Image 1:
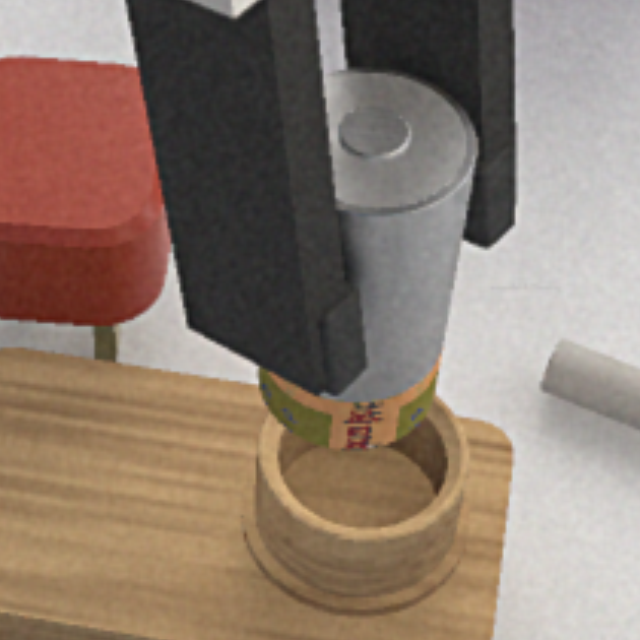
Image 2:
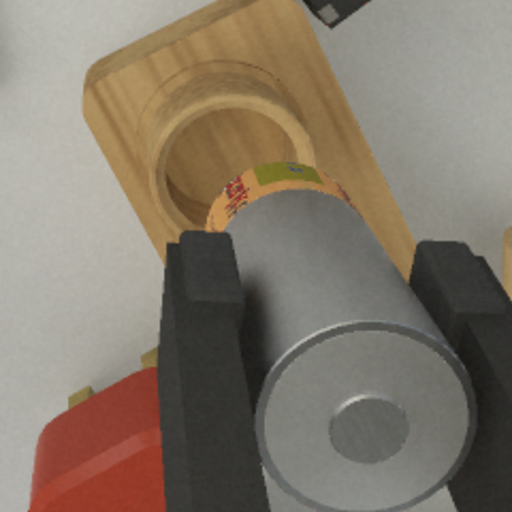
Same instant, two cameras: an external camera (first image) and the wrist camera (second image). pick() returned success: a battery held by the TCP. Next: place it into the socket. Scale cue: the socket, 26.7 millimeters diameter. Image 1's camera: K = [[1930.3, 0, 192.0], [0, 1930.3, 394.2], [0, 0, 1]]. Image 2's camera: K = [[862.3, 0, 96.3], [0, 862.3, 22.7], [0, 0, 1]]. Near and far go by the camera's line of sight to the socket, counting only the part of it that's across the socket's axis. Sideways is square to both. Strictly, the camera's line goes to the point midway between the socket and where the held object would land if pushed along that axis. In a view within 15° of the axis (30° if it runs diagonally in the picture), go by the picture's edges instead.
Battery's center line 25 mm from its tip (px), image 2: [314, 309]
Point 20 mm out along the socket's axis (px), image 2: [250, 218]
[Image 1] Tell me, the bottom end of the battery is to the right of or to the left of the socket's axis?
Left
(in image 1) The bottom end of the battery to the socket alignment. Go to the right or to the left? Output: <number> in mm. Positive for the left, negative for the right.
-4
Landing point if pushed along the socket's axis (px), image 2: [258, 182]
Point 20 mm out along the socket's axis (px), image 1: [373, 372]
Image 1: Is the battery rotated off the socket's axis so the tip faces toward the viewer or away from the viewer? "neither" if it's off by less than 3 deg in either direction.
neither
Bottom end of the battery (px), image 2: [280, 232]
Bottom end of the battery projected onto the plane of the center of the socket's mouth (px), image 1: [337, 465]
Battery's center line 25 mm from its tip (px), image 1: [359, 267]
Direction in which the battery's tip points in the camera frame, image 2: [0.01, -0.20, 0.98]
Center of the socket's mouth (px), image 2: [233, 175]
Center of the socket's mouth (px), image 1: [363, 450]
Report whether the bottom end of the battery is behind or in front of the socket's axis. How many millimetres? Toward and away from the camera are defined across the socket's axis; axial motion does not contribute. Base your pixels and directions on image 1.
3 mm in front
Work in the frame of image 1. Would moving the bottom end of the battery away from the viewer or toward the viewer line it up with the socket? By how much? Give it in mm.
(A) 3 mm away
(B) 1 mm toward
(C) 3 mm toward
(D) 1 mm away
A
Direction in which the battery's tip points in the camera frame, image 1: [0.00, 0.60, 0.80]
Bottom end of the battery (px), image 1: [346, 379]
